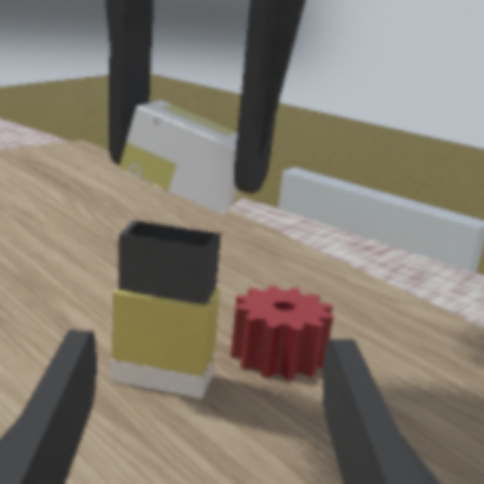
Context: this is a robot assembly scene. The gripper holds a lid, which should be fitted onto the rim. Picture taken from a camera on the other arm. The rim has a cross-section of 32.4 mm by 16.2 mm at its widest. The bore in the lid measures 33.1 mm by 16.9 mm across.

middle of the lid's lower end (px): x=180, y=185
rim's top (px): x=170, y=233
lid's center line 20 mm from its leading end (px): x=199, y=126
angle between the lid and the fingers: 14 deg
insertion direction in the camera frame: [-0.06, 0.88, 0.48]
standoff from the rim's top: 1.91 cm
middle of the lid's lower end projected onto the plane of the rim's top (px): x=177, y=240
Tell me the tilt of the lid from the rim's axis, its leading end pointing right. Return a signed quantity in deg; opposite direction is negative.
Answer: -14
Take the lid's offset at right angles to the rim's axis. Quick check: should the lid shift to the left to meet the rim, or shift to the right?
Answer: It should shift to the left.
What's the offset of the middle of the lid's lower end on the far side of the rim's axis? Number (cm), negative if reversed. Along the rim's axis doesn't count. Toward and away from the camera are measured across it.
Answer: -0.67
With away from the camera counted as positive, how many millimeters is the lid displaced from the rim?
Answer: -6.7 mm
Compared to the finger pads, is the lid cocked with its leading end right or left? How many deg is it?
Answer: left, 14 deg
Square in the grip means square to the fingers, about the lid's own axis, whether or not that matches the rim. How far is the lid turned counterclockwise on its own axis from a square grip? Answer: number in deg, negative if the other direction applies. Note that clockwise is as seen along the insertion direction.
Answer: +9
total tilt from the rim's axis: 14 deg
